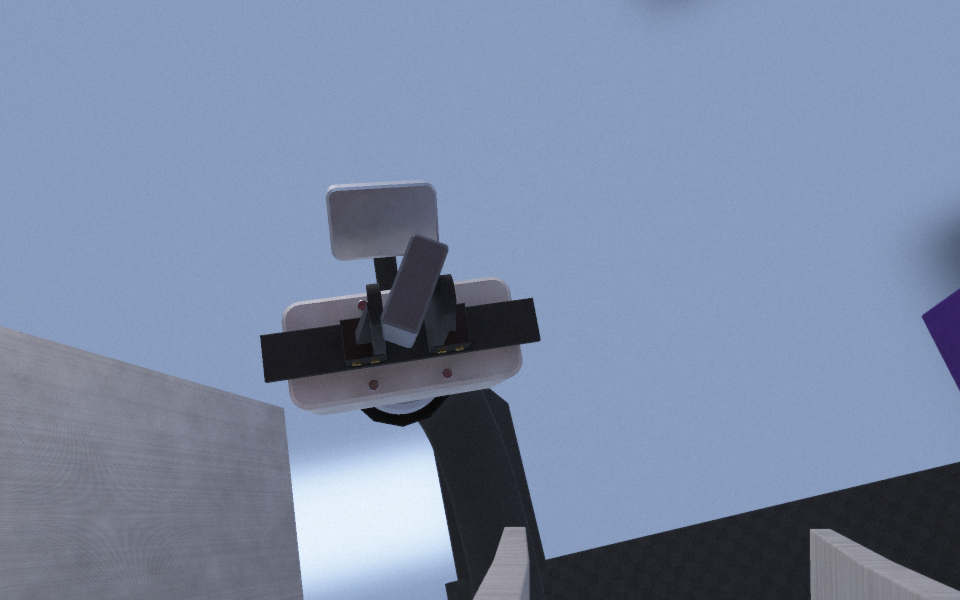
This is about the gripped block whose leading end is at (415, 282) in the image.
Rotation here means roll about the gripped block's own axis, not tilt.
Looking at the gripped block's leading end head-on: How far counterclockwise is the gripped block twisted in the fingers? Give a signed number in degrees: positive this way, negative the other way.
-28

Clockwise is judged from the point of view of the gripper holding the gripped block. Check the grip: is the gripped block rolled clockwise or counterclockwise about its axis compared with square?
Counterclockwise

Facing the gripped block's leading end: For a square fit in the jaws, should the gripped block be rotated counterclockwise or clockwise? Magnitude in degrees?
Counterclockwise, 28°

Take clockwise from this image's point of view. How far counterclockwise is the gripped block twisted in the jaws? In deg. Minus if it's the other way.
-28
